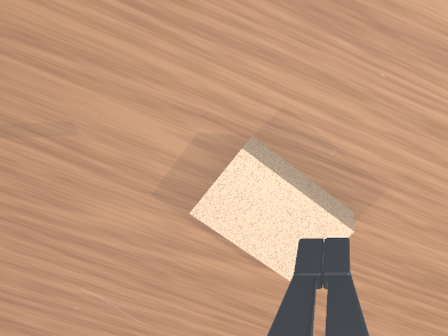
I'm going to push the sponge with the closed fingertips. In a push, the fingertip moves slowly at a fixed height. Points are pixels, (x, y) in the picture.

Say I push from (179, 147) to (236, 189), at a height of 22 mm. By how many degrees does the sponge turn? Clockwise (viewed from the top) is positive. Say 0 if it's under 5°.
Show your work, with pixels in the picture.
In the picture, it goes mostly right.
The center of mass is at (276, 212). Projected to the push's height, it's at (274, 218).
The push's line passes through the center of mass.
Pushing right, through the center of mass, slides it with almost no turn.
Answer: 0
